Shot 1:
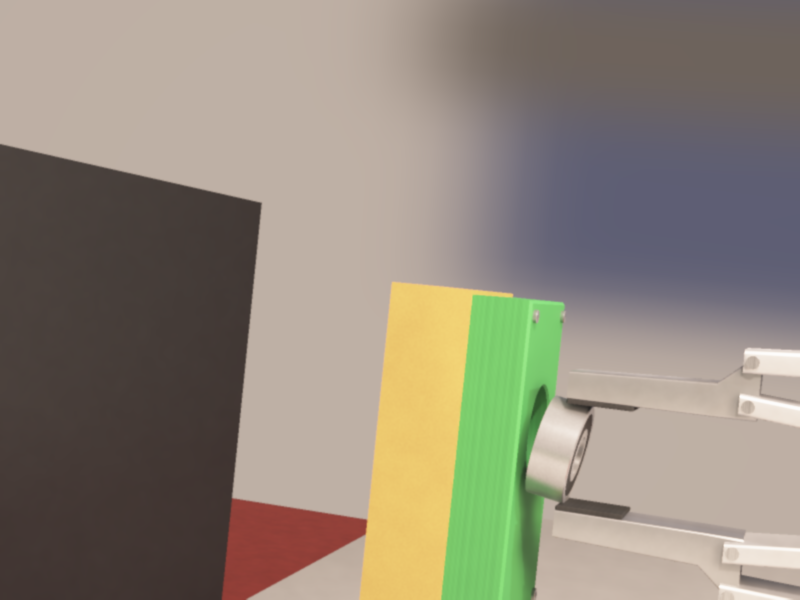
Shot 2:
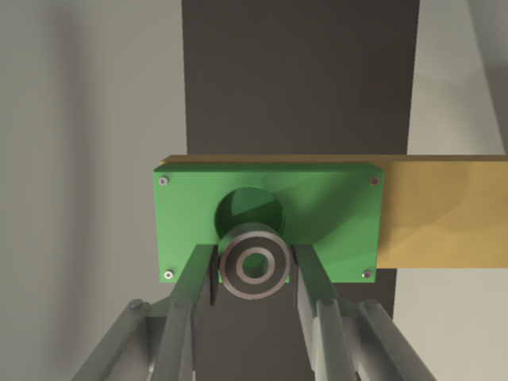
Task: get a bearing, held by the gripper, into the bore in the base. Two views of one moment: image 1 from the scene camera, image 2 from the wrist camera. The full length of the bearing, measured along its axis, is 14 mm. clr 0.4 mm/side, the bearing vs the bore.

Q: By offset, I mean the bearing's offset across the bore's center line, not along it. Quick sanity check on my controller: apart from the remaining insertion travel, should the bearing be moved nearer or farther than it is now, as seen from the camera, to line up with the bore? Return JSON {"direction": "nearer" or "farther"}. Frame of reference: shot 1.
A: {"direction": "farther"}
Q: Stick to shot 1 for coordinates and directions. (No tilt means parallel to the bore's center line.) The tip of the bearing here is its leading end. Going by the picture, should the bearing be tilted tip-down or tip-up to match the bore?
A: tip-down
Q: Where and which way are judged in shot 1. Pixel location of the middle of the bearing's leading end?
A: [542, 443]
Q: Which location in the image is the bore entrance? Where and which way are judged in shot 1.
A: [538, 435]
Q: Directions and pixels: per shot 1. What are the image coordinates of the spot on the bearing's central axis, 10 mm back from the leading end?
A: [568, 452]
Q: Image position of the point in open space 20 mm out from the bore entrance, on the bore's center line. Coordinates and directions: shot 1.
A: [591, 442]
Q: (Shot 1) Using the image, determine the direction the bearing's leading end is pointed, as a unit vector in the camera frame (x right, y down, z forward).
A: [-0.92, -0.27, 0.29]
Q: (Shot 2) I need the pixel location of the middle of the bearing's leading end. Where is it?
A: [251, 255]
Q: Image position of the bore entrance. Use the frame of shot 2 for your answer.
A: [249, 220]
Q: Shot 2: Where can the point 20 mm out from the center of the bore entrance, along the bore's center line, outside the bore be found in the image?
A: [249, 233]
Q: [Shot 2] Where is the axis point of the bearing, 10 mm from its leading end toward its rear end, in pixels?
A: [254, 262]
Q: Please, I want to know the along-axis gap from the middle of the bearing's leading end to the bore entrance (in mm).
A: 5.1 mm
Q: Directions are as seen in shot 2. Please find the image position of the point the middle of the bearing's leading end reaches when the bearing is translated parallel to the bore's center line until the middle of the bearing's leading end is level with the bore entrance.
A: [251, 251]
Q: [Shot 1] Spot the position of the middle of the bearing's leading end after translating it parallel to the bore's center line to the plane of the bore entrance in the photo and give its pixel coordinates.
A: [528, 441]
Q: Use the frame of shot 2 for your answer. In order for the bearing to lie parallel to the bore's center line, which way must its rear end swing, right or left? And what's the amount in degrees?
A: Left, 10.0 deg
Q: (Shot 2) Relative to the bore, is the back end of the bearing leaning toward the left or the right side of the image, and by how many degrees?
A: Toward the right side, 10.0 degrees
